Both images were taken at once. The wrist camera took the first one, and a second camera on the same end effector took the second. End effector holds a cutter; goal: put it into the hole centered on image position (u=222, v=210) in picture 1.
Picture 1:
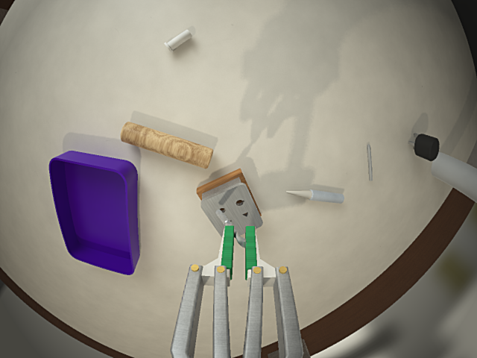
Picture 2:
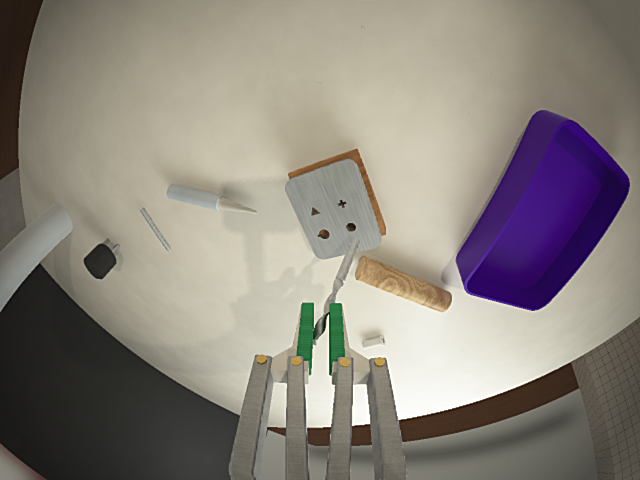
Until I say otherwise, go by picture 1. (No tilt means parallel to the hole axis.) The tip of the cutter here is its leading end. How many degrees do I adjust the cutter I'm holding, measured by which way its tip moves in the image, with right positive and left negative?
11°
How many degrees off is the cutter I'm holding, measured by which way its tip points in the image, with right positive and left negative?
-11°
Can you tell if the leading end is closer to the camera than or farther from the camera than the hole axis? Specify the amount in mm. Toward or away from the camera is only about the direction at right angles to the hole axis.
closer, 5.3 mm
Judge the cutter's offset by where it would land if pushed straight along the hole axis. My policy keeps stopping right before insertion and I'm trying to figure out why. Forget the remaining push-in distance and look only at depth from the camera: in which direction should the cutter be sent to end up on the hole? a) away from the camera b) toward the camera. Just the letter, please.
a
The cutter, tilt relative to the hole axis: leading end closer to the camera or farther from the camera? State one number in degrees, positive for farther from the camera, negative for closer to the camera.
19
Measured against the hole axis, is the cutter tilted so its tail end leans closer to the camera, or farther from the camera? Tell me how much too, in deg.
closer, 19 deg
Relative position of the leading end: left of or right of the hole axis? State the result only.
left
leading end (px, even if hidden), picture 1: (218, 212)
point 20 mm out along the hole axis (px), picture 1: (224, 223)
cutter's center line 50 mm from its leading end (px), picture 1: (233, 231)
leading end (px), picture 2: (355, 240)
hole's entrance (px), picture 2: (351, 227)
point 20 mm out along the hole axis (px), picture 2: (347, 241)
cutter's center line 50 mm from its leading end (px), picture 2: (329, 304)
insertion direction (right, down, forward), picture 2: [0.21, -0.48, 0.85]
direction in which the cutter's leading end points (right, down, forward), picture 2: [0.36, -0.72, 0.59]
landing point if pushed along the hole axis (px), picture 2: (356, 234)
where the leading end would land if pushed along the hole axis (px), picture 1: (217, 207)
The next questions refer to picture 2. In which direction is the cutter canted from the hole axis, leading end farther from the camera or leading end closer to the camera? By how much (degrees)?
closer, 21 deg
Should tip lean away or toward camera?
away
